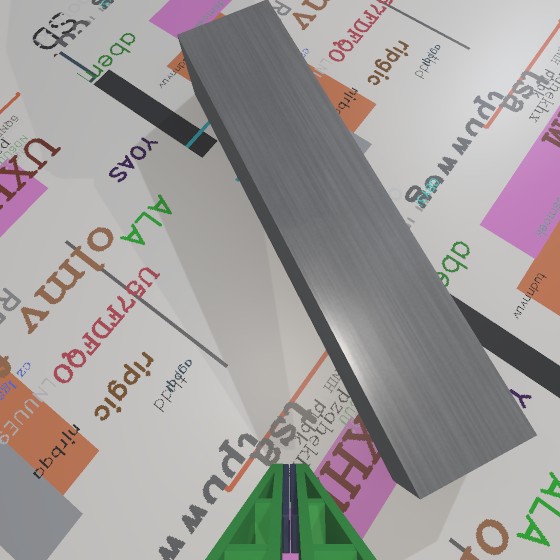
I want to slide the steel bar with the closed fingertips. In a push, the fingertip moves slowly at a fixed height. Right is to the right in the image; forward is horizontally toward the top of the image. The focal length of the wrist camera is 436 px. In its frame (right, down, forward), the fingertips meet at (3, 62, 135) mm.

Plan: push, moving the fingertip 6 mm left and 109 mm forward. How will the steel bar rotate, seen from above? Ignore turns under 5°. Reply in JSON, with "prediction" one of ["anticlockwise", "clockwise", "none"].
{"prediction": "clockwise"}

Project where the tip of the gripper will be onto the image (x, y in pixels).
(271, 166)

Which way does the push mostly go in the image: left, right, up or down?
up

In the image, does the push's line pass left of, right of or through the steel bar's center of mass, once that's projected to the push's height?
Left of it

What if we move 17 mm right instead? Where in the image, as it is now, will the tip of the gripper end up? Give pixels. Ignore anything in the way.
(343, 478)

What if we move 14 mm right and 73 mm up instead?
(384, 555)

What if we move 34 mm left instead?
(179, 477)

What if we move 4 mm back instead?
(289, 493)
